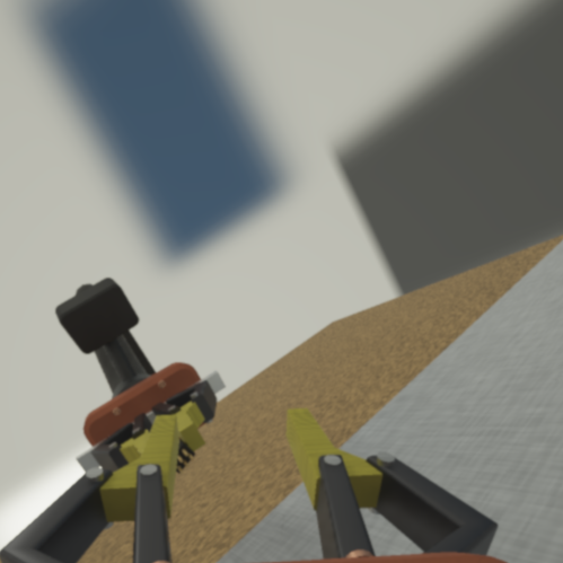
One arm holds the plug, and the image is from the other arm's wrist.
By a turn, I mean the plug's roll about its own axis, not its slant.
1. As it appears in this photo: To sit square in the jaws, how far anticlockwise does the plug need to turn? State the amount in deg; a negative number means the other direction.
-18

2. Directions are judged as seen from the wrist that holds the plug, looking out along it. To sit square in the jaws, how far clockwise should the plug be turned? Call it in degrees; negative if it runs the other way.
-18
